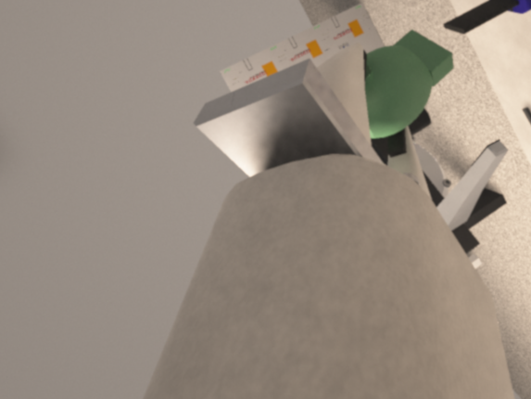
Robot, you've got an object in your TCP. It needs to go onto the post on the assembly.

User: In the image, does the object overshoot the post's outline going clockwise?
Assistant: Yes.
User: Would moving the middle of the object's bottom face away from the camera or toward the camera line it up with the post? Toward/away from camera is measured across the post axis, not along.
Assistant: away
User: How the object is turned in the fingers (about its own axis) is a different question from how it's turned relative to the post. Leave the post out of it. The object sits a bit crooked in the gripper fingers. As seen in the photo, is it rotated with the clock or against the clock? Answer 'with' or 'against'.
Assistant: with
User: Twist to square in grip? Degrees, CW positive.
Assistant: -20°
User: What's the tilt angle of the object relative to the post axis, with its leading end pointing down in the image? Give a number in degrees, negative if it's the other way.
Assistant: -12
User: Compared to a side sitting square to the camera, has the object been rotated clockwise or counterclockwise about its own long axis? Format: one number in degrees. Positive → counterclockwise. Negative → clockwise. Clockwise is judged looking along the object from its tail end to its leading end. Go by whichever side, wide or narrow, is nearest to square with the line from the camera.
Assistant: 35
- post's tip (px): (453, 28)
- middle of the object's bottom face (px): (432, 48)
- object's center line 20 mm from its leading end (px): (391, 84)
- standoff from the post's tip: 13.8 mm
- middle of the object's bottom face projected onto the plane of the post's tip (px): (463, 31)
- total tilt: 12 degrees
